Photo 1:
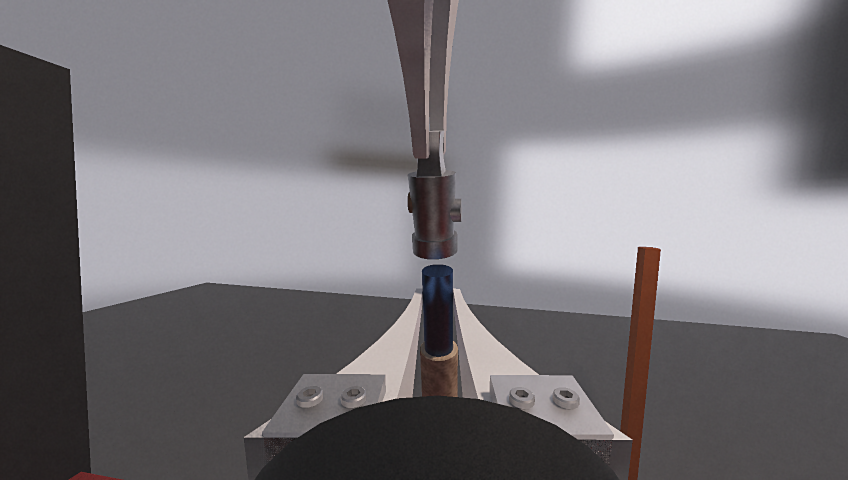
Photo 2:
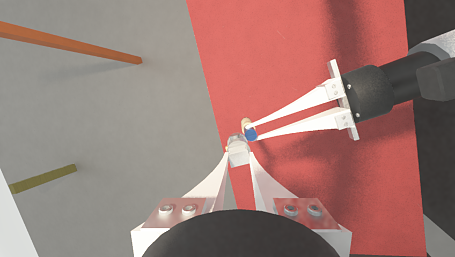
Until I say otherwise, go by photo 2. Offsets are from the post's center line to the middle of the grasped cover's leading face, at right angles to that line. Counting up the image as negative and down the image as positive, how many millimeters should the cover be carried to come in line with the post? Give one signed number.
-8.4 mm
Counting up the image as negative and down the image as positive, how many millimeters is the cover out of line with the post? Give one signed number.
+8.4 mm
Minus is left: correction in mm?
17.8 mm
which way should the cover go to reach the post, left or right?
right
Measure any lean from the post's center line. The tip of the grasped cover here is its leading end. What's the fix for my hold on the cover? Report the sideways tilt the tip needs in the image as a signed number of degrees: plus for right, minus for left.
2°
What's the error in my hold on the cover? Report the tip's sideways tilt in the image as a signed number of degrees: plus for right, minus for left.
-2°
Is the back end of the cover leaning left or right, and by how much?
Right, 2°
